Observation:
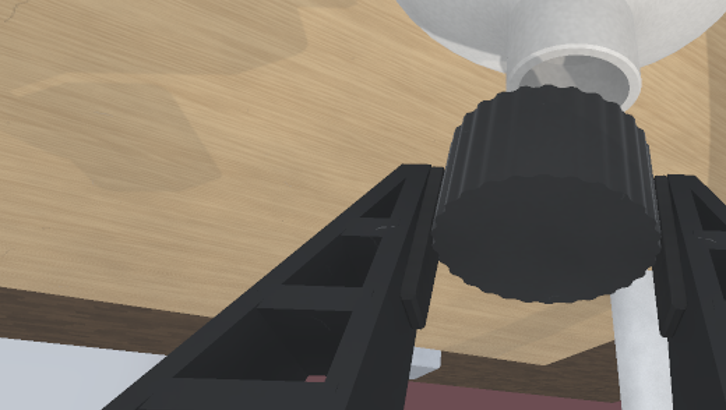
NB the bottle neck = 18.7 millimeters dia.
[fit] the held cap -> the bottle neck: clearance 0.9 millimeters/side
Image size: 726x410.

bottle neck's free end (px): [573, 92]
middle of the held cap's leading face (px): [550, 161]
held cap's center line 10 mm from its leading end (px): [547, 225]
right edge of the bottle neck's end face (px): [641, 90]
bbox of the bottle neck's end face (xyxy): [506, 46, 641, 129]
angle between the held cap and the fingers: 0°
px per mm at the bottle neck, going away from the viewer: 4.4
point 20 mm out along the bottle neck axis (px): [579, 226]
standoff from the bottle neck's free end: 11.0 mm
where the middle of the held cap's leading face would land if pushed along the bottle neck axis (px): [549, 91]
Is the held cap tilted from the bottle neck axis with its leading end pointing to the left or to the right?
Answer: right
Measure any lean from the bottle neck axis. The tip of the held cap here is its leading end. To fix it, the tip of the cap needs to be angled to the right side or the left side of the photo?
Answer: It needs to be angled to the left side.
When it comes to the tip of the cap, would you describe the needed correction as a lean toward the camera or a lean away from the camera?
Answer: Toward
